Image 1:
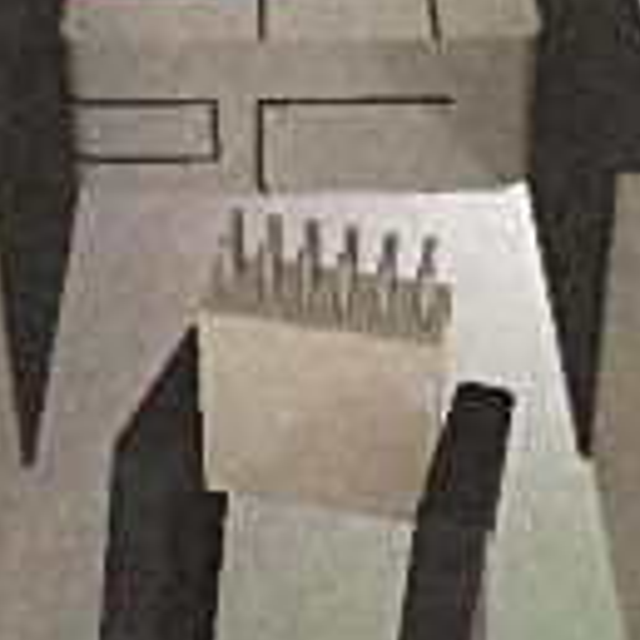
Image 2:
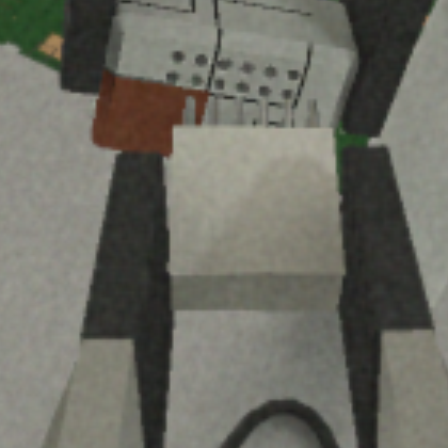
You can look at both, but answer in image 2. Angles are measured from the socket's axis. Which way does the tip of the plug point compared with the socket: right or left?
Right

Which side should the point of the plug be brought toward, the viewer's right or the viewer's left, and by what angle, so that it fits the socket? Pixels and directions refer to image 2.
The viewer's left, 4°

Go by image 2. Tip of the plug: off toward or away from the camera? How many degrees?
Toward, 8°

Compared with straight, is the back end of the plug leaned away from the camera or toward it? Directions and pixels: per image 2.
Away from the camera

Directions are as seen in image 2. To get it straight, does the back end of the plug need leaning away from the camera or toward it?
Toward the camera

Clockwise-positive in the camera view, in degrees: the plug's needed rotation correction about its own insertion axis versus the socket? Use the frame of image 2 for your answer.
11°

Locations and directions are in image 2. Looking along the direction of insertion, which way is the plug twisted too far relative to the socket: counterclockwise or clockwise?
counterclockwise

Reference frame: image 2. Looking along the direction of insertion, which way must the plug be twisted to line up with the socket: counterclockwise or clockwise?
clockwise

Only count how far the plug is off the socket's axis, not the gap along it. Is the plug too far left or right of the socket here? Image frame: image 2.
right

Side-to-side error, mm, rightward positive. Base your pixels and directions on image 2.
1.9 mm

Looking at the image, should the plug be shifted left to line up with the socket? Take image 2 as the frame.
Yes

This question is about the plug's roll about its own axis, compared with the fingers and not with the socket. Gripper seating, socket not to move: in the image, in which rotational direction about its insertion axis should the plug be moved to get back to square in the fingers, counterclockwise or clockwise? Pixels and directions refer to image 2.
Counterclockwise

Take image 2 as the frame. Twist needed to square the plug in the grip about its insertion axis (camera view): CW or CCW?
CCW
